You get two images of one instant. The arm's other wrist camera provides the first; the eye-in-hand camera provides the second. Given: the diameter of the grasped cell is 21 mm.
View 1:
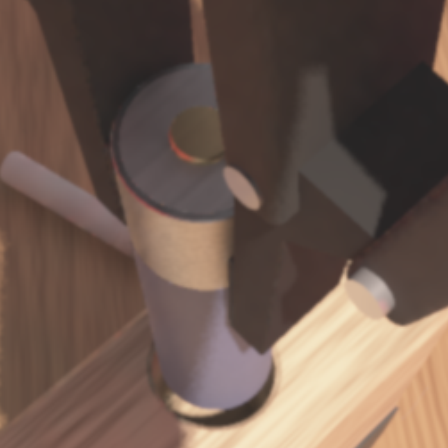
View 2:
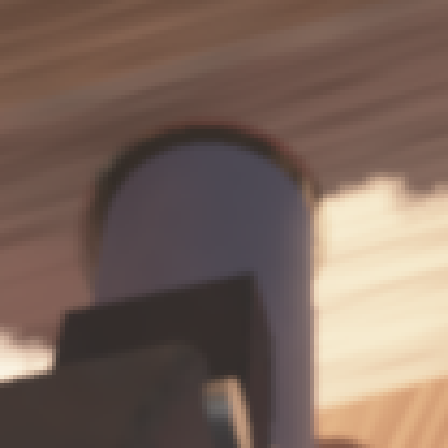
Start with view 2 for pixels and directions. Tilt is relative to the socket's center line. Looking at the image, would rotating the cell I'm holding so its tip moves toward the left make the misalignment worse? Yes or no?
No

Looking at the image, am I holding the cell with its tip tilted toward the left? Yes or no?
No

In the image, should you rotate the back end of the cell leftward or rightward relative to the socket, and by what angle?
Rightward, 6°

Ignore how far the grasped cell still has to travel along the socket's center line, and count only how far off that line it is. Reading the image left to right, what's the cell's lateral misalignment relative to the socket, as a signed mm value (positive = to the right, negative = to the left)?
+1 mm

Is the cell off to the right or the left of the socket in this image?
The right

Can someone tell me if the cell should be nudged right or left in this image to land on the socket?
It should be nudged left.

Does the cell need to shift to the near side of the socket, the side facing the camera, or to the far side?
far

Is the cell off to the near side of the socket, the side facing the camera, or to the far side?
near
